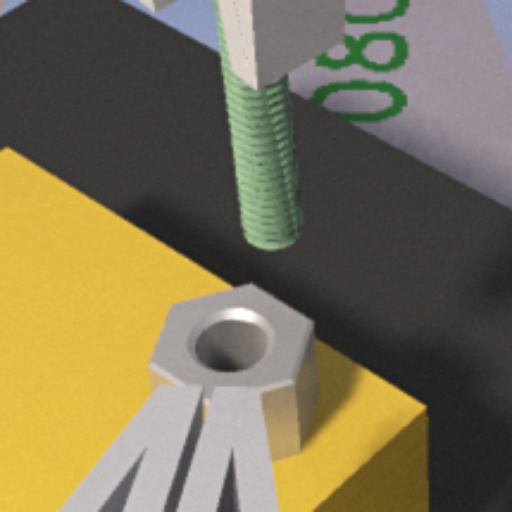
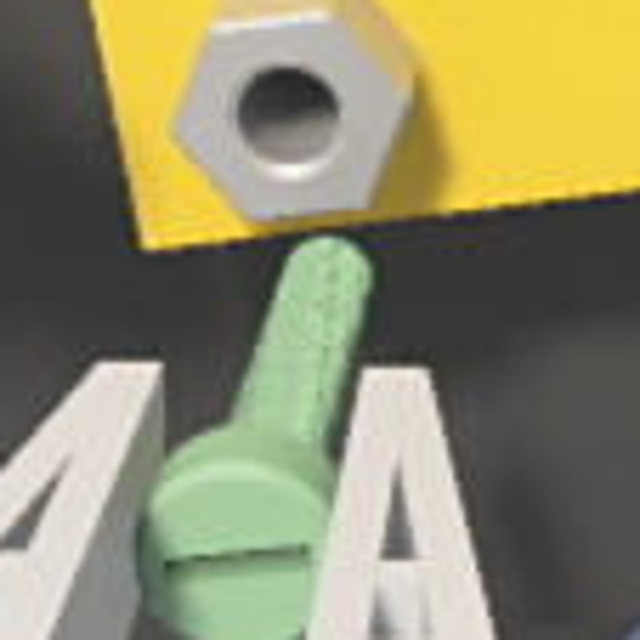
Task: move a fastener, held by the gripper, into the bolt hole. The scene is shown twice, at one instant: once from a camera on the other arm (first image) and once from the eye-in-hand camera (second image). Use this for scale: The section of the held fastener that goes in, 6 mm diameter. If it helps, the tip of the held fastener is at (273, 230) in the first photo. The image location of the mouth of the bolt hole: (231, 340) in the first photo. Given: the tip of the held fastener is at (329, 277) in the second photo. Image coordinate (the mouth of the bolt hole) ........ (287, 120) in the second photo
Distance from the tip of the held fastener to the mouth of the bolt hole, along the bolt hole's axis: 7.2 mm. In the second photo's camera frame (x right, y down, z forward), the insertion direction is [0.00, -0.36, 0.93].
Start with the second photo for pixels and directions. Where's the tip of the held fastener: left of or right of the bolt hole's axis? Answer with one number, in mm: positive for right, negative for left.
5.3

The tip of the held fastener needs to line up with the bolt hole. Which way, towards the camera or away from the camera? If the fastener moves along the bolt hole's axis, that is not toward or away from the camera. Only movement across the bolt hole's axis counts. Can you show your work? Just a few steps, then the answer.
The second photo: tip at (329, 277), bolt hole at (287, 120)
The first photo: tip at (273, 230), bolt hole at (231, 340)
Let g be the gap along the axis, d the offset away from the second photo's camera, and s the offset to the right in the second photo
s ≈ 5.3 mm
In the second photo it looks 9.3 mm out along the axis: 0.38 g + 0.93 d - 0.04 s = 9.3
In the first photo it looks 10.2 mm out along the axis: 0.69 g + 0.22 d + 0.69 s = 10.2
Solving: g = 7.2 mm, d = 7.3 mm
Final answer: Towards

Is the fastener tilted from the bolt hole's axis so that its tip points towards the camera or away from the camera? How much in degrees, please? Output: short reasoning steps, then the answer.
Tip at (329, 277)
30 mm back along its center line: (263, 484)
If it were straight, that would be at (280, 501)
The difference has a component of 12.8 px towards the camera
At about 15.74 px/mm, that's 12.8 / 15.74 = 0.8 mm
Its back end leans asin(0.8 / 30) = 2° that way, so its tip points away from the camera
Final answer: 2° away

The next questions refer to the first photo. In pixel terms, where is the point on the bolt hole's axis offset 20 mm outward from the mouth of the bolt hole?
(212, 188)

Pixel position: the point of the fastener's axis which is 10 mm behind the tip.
(265, 156)

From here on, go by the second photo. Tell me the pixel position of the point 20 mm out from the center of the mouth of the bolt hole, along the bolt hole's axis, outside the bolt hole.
(252, 238)

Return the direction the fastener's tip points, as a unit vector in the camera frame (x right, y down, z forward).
[0.03, -0.33, 0.94]

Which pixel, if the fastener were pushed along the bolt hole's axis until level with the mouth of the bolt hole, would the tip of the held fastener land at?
(338, 234)

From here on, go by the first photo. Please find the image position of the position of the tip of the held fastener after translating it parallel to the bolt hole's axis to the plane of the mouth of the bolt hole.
(278, 281)

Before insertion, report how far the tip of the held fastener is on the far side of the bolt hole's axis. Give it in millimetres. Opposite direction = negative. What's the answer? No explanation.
7.4

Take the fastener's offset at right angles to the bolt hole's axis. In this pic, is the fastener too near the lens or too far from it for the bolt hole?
Too far
